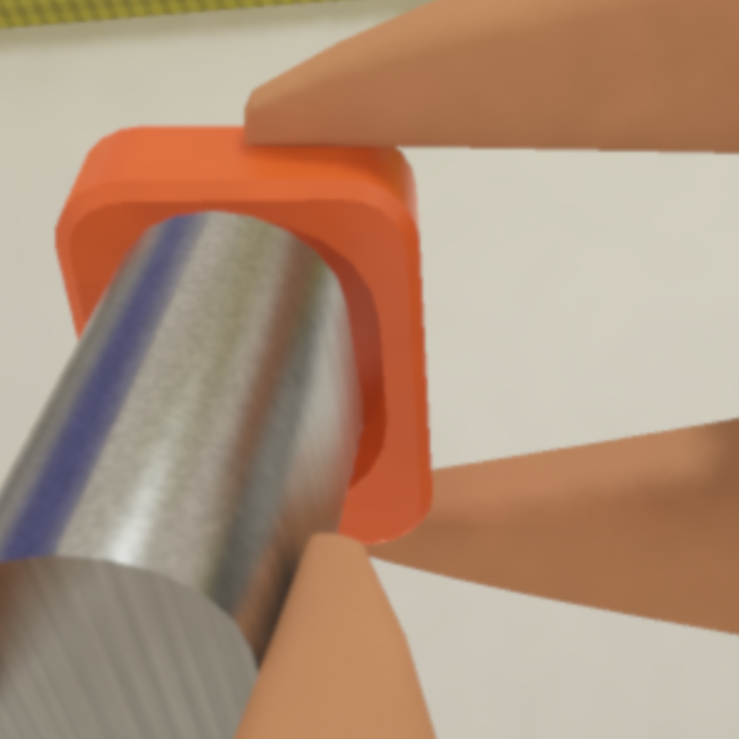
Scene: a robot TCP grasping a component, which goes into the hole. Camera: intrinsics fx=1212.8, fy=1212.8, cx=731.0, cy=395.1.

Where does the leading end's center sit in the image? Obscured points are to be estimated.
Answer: (247, 356)
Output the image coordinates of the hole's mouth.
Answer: (262, 378)
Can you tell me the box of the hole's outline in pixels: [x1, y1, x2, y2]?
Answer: [123, 222, 386, 511]
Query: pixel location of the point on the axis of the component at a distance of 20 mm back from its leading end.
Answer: (200, 487)
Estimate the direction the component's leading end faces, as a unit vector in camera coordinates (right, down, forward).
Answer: [-0.08, -0.64, 0.76]
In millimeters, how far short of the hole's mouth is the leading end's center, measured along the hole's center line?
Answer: 8 mm
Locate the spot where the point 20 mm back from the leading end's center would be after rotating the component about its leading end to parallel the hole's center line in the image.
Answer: (230, 472)
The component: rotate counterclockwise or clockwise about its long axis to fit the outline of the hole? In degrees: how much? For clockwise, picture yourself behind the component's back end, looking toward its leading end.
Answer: 2.8° clockwise
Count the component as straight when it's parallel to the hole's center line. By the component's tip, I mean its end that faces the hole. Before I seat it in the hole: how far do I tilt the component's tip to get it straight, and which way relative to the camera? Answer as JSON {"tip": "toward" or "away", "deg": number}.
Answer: {"tip": "away", "deg": 7.0}
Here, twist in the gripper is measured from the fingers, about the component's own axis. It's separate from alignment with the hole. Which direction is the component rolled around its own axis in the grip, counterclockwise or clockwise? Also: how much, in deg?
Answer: 1.4° clockwise
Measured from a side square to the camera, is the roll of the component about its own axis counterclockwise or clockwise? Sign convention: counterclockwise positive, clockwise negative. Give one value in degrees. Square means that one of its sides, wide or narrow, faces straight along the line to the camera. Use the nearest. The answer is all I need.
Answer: +24.4
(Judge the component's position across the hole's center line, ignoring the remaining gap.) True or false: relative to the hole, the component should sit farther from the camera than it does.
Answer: True
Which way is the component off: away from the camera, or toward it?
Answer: toward
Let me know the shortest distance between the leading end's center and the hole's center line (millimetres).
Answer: 8
